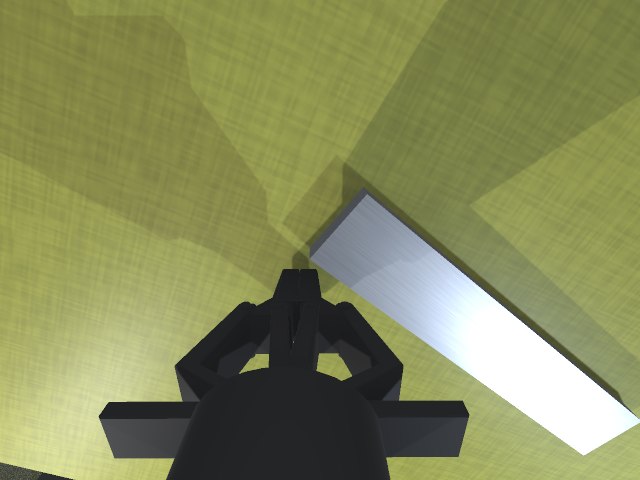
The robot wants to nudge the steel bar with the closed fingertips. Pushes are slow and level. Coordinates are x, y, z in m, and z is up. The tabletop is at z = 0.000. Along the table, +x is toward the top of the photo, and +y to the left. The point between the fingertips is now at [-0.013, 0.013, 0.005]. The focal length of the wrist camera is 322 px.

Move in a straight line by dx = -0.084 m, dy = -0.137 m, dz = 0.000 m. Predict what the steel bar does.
It slides along with almost no turn.
